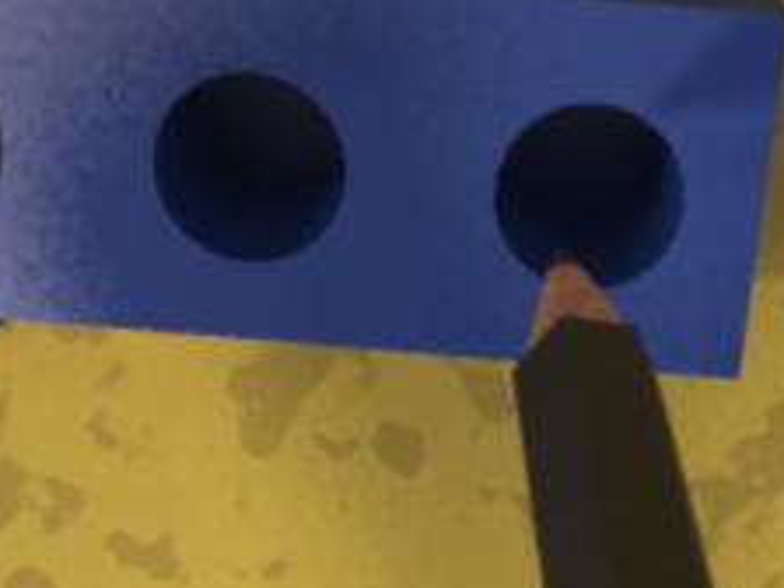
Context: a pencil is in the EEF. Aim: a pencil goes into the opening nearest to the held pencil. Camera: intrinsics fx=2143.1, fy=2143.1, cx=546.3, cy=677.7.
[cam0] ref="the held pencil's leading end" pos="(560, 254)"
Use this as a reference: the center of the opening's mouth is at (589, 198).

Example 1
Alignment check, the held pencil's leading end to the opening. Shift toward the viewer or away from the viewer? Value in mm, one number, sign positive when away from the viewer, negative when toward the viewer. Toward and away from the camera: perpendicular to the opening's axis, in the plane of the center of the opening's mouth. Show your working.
Leading end at (560, 254), opening at (589, 198)
Gap along the axis ≈ 17.3 mm
Pushed straight in, it lands at (557, 186)
Its miss has a component of 14.8 px toward the viewer
Scale that way ≈ 12.32 px/mm
Offset = 14.8 / 12.32 = 1.2 mm
=> 1.2
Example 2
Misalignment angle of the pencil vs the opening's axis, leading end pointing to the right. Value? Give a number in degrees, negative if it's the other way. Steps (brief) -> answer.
Leading end at (560, 254)
30 mm back along its center line: (601, 453)
If it were straight, that would be at (569, 409)
The difference has a component of 29.0 px to the right
At about 16.46 px/mm, that's 29.0 / 16.46 = 1.8 mm
Its rear end leans asin(1.8 / 30) = 3° that way, so its leading end points to the left
=> -3
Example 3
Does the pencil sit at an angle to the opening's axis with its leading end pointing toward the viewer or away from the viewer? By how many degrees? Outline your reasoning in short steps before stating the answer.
If it were straight, the pencil would be seen about 18° from end-on
It's seen about 24° from end-on
Its rear end leans 24 - 18 = 6° away from the viewer, so its leading end points toward the viewer
=> 6° toward
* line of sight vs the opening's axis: 16°
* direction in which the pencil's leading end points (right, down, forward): [-0.08, -0.57, 0.82]
